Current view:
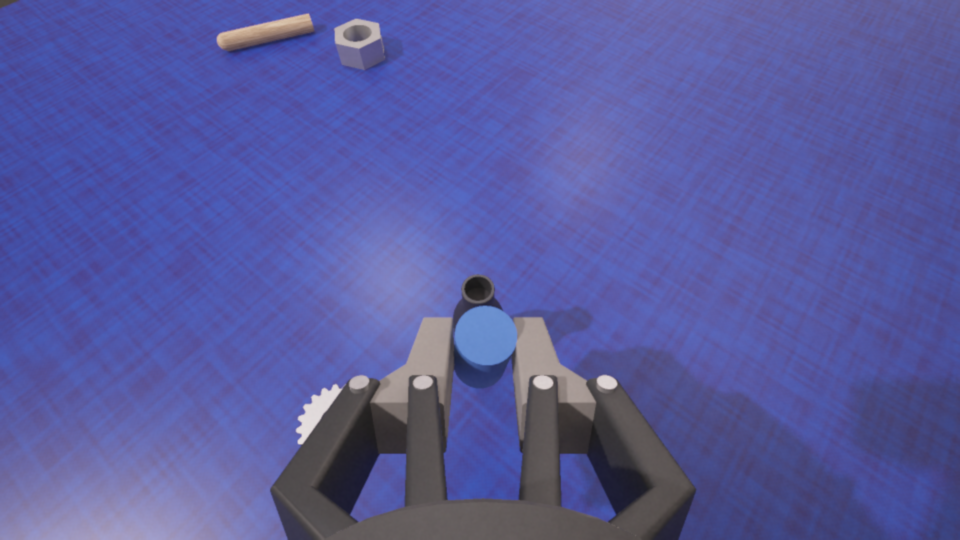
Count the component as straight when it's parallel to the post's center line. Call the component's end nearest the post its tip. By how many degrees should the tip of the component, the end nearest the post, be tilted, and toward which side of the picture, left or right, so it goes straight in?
5° to the right
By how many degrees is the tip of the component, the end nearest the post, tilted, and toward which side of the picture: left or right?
5° to the left
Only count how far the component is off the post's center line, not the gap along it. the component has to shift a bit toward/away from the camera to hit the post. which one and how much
away, 29.6 mm
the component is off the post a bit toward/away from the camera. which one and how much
toward, 29.6 mm
